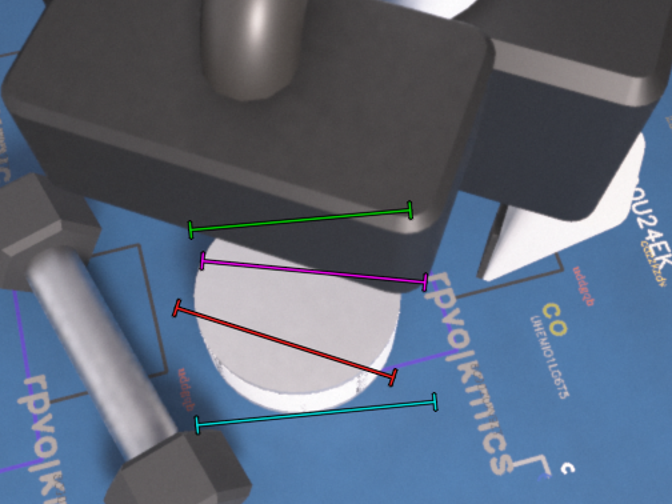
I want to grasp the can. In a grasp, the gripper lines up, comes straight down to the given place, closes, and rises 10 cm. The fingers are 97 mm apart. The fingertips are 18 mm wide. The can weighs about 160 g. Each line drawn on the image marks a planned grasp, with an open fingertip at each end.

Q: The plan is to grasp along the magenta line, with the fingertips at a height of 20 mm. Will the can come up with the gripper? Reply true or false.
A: true
